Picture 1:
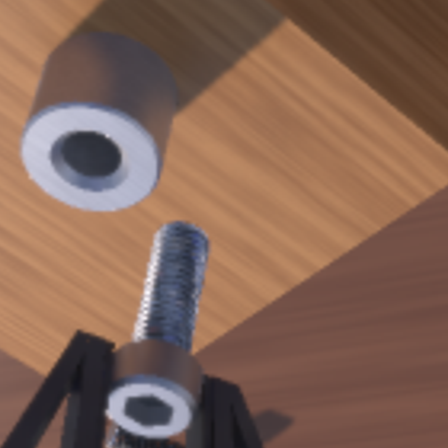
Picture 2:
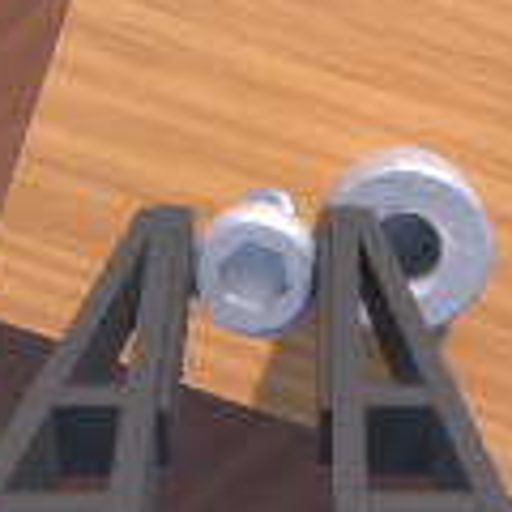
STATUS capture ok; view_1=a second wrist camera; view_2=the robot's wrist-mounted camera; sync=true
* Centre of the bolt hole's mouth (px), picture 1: (89, 161)
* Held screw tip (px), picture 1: (182, 239)
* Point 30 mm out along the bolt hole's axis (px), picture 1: (29, 383)
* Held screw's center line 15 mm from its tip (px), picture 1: (161, 346)
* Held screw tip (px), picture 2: (264, 220)
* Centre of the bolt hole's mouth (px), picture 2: (405, 251)
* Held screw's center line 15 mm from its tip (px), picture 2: (257, 254)
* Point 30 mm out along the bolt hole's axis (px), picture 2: (424, 332)
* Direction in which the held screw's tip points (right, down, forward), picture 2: [0.00, -0.19, 0.98]
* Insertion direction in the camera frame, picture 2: [0.00, -0.19, 0.98]
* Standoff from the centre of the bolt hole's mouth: 3.0 mm
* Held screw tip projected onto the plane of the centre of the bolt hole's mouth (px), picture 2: (265, 214)
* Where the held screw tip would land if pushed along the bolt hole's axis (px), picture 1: (186, 220)
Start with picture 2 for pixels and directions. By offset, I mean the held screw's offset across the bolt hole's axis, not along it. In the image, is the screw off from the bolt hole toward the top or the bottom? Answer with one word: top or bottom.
top
